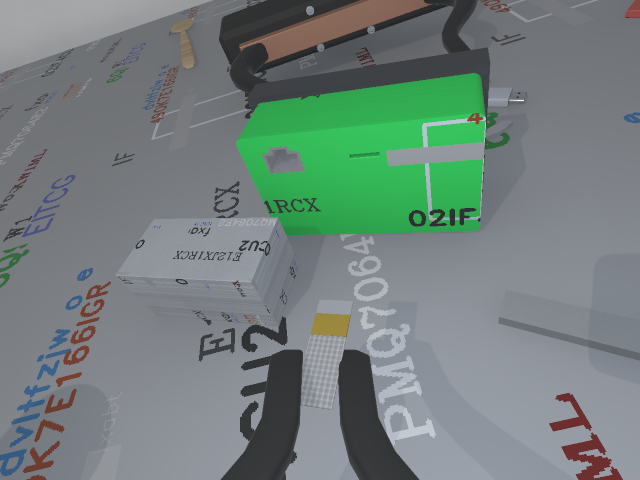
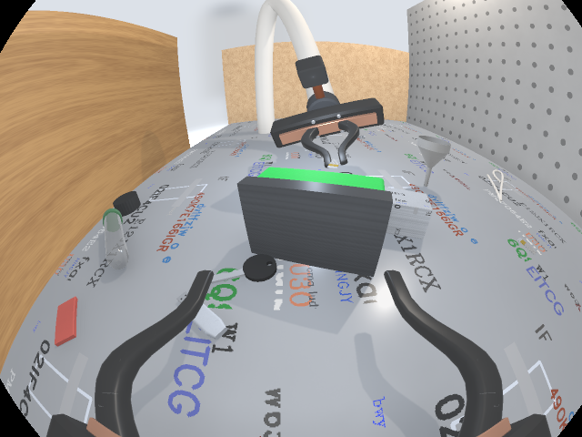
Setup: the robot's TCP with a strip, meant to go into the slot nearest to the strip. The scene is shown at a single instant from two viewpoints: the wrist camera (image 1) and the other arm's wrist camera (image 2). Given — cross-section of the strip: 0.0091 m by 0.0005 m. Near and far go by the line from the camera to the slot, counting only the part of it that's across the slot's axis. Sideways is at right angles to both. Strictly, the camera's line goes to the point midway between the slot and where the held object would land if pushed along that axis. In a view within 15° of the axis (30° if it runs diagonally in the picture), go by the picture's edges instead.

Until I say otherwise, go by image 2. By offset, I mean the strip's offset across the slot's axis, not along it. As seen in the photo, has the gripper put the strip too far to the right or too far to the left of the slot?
It has put it too far to the right.
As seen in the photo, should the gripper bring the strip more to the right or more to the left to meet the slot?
It should bring it more to the left.
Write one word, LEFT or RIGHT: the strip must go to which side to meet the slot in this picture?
LEFT
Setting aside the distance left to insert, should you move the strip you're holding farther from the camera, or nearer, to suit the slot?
Nearer
